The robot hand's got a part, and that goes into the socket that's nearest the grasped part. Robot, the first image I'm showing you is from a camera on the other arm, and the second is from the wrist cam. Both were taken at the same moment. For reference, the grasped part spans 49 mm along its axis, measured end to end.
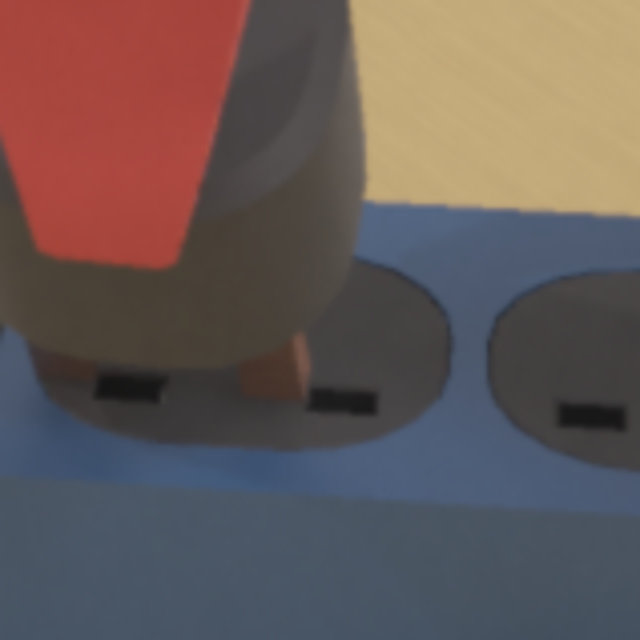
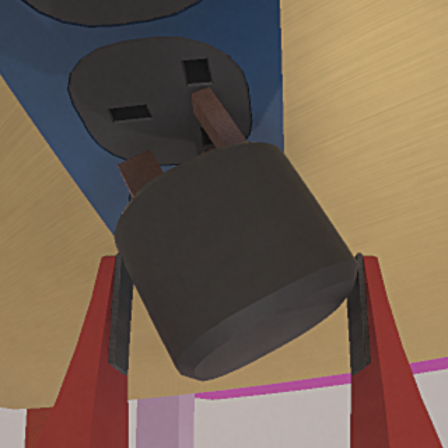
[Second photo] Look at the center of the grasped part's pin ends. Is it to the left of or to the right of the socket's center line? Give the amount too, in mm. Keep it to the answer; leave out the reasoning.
right, 1.4 mm
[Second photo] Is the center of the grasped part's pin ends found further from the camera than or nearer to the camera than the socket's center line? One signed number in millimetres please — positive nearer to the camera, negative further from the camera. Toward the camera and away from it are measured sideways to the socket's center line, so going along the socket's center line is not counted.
-5.8
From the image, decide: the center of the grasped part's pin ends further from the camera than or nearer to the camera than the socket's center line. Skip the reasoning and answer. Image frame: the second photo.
further
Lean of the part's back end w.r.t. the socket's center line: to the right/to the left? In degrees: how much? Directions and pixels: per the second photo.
right, 28 deg
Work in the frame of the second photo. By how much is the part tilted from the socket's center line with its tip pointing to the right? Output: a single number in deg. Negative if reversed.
-28
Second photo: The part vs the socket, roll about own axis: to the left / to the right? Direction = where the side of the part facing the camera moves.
right
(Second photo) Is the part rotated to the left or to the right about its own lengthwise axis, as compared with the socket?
right
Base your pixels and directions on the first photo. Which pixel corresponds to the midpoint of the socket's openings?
(244, 342)
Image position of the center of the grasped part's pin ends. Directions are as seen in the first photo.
(188, 293)
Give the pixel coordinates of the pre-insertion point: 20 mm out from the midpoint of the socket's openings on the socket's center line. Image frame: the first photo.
(245, 178)
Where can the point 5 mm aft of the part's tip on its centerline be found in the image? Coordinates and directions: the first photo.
(183, 269)
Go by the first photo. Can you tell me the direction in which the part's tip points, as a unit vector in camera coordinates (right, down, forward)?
[0.08, 0.63, 0.77]
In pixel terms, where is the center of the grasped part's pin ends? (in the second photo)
(165, 146)
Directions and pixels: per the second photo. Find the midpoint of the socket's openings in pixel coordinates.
(162, 110)
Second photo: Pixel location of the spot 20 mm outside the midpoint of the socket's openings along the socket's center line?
(154, 187)
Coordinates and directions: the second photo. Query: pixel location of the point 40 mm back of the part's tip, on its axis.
(252, 296)
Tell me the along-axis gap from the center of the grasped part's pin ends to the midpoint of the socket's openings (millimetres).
5.5 mm
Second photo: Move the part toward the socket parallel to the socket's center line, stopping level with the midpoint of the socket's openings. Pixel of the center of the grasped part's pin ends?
(167, 127)
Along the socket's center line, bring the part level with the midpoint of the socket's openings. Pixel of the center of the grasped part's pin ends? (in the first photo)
(188, 337)
